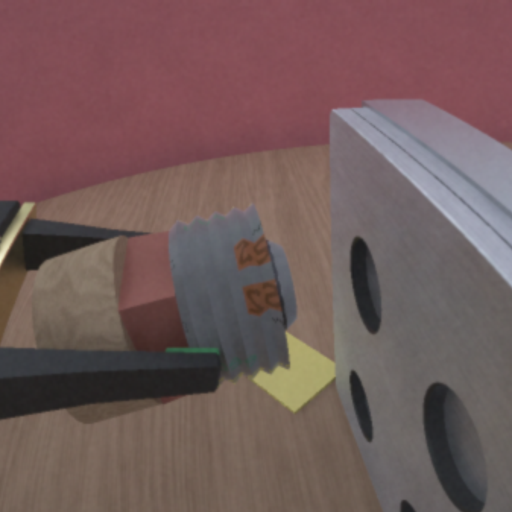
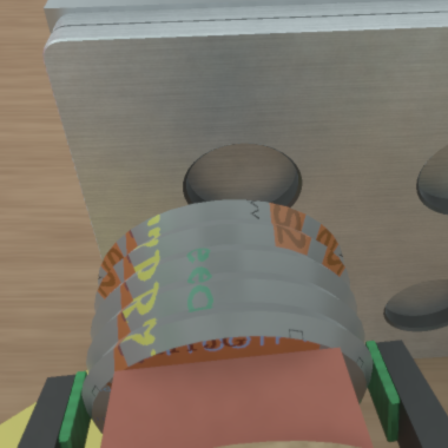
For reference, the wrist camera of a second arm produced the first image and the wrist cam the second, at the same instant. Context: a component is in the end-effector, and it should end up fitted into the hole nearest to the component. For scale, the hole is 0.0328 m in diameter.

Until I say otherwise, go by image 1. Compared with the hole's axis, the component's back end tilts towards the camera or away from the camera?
Towards

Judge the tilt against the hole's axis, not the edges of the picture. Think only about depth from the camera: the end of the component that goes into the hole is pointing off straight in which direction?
Away from the camera

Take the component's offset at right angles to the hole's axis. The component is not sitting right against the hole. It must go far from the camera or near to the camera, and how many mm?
Near to the camera, by 3 mm.

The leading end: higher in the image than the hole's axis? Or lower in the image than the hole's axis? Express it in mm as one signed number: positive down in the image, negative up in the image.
-6

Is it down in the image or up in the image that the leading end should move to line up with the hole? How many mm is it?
6 mm down

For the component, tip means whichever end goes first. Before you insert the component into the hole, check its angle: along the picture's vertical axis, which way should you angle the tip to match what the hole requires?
Down

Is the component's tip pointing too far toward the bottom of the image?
No
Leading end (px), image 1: (287, 282)
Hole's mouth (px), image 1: (364, 285)
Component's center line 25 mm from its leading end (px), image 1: (216, 299)
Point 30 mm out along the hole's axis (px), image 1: (278, 301)
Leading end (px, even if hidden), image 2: (221, 258)
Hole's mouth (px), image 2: (242, 187)
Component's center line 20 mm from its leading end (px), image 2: (227, 335)
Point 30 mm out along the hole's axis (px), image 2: (248, 278)
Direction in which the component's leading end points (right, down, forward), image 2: [-0.10, -0.60, 0.79]
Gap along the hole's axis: 26 mm
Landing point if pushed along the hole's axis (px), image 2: (220, 182)
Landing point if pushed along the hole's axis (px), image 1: (359, 269)

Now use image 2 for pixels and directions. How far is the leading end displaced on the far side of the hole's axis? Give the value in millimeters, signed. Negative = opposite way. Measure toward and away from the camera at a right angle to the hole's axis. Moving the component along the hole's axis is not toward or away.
-3

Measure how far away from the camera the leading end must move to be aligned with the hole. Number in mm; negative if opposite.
3
